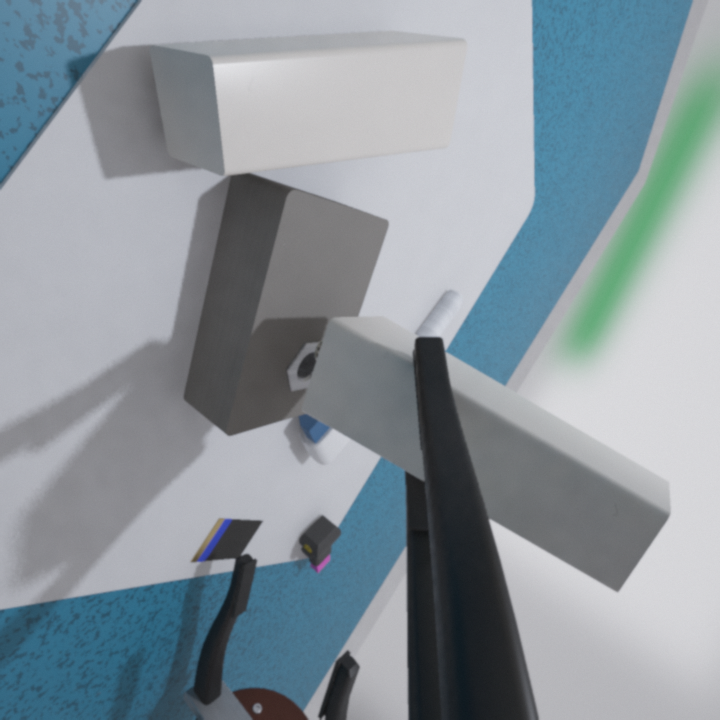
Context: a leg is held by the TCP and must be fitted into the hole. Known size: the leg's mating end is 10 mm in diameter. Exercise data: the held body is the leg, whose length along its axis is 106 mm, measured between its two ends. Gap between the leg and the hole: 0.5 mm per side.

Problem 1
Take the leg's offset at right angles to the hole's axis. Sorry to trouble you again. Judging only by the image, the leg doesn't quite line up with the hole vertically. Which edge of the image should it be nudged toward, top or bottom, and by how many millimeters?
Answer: Bottom, 8.3 mm
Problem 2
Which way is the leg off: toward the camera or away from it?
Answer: Toward the camera, 10.4 mm.
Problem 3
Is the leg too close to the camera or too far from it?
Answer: Too close
